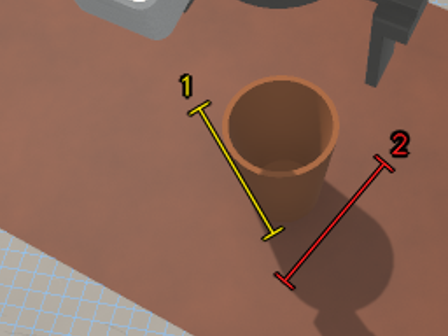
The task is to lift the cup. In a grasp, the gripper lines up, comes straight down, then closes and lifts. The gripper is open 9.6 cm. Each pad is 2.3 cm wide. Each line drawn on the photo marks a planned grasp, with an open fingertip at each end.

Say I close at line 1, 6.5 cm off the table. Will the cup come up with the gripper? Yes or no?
No
